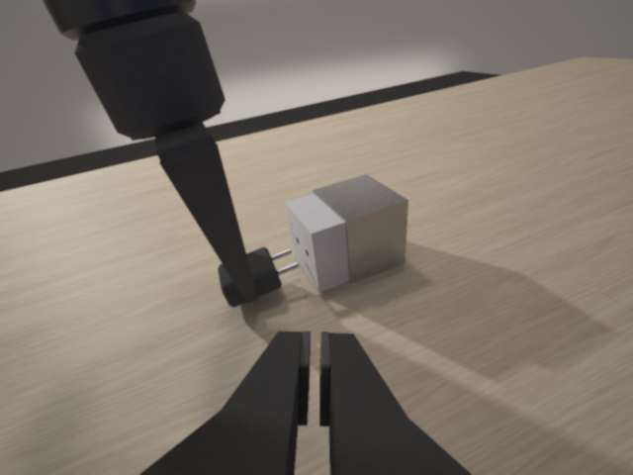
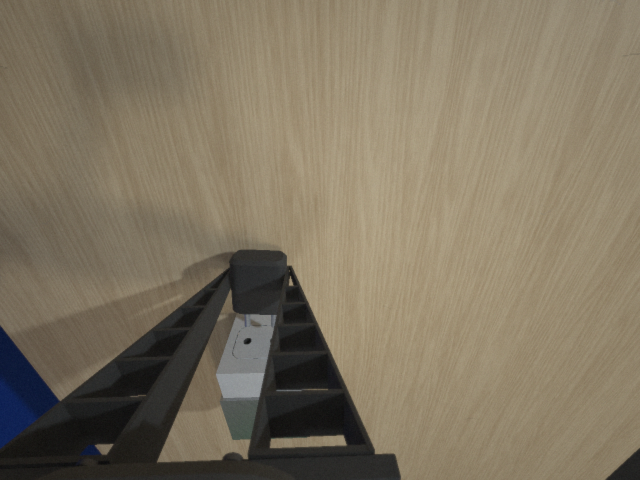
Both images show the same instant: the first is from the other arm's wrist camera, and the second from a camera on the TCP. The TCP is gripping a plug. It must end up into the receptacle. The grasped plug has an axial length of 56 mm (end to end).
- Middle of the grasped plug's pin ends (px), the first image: [294, 257]
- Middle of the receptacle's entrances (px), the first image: [302, 246]
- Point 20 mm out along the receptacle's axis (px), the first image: [277, 255]
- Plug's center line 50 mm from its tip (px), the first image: [231, 283]
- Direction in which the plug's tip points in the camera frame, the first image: [0.92, -0.37, 0.13]
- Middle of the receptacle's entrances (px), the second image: [260, 340]
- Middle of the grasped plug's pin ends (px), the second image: [260, 325]
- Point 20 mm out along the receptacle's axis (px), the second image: [257, 320]
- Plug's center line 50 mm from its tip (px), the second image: [259, 263]
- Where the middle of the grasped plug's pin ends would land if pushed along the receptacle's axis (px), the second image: [262, 333]
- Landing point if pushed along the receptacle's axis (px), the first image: [303, 254]
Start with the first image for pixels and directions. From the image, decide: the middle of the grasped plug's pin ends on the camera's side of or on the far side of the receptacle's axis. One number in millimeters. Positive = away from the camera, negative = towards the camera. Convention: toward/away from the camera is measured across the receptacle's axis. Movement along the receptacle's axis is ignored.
4
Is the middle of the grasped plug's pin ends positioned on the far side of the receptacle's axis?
Yes
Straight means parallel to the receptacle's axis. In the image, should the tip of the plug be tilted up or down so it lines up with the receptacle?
down
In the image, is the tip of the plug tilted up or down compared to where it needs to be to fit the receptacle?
up
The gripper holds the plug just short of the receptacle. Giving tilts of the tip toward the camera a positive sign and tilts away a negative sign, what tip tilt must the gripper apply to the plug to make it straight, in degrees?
-8.1°
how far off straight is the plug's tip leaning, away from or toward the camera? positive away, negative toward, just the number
-8.1°
